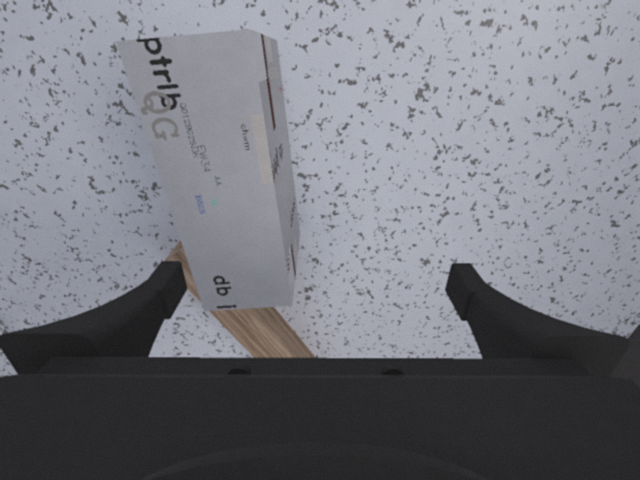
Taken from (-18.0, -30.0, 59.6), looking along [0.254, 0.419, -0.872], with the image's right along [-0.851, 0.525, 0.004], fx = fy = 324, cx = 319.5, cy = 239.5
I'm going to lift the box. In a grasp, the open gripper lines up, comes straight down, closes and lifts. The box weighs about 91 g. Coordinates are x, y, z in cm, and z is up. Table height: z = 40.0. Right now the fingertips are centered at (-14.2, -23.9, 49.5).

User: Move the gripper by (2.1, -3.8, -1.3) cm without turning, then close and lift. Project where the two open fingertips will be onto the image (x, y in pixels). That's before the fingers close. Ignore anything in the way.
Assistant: (85, 211) and (347, 213)

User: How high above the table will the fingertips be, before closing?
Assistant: 8.2 cm

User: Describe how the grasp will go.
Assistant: The fingers miss it, and close on air.

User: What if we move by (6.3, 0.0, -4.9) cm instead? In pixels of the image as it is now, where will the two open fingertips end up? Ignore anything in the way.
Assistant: (132, 272) and (310, 274)

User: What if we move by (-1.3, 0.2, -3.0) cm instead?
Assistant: (233, 226) and (453, 227)

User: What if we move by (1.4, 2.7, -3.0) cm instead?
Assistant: (223, 289) and (419, 290)

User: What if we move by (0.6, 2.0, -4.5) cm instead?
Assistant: (232, 255) and (420, 257)

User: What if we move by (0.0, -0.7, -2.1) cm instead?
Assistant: (191, 234) and (424, 236)

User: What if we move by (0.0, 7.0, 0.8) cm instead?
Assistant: (288, 395) and (510, 396)

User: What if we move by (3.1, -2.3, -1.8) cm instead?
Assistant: (105, 244) and (342, 246)
